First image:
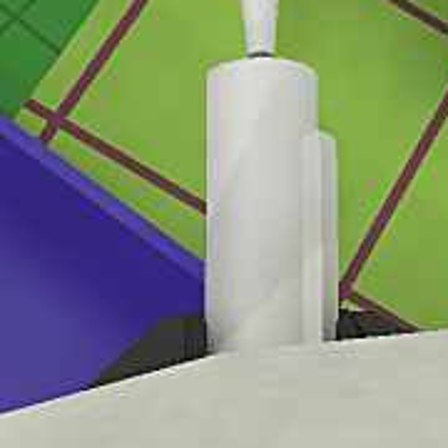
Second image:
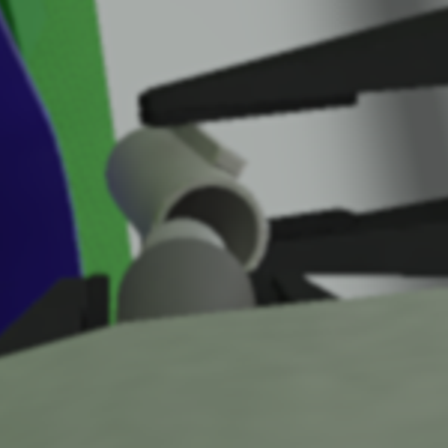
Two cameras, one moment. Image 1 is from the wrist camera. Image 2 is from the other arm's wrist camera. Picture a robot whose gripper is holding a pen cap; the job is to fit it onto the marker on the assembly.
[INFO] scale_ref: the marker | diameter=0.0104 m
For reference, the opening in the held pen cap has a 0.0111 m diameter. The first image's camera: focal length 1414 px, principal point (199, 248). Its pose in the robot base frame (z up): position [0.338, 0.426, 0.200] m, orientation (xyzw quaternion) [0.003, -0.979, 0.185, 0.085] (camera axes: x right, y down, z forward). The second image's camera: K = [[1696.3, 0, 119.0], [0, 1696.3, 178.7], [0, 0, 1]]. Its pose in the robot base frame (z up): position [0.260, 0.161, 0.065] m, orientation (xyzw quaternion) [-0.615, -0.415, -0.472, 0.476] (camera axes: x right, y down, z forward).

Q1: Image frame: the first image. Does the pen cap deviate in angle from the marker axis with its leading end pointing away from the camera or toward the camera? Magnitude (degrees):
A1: Toward, 8.9 degrees
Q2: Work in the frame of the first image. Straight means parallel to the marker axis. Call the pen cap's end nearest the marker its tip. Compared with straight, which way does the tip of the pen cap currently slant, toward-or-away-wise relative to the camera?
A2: Toward the camera
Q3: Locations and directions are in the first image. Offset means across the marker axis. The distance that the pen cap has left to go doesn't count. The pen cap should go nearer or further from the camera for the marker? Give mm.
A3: Further, 3.3 mm.
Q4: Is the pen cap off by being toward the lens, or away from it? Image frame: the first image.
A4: Toward the lens, 3.3 mm.
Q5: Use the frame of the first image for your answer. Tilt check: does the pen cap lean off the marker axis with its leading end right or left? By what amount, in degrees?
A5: Right, 1.0 degrees
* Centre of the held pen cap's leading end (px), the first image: (261, 73)
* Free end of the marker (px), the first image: (260, 56)
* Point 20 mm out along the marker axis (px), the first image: (264, 210)
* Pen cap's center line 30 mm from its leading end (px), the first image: (262, 324)
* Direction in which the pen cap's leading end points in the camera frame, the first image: [0.00, -0.99, 0.17]
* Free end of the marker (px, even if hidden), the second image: (180, 241)
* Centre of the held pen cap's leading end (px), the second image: (210, 234)
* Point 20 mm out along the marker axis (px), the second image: (178, 205)
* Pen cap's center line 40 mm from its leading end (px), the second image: (154, 175)
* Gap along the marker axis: 3.9 mm
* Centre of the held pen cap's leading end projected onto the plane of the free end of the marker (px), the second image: (211, 241)
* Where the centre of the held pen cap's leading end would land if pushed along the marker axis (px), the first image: (260, 44)
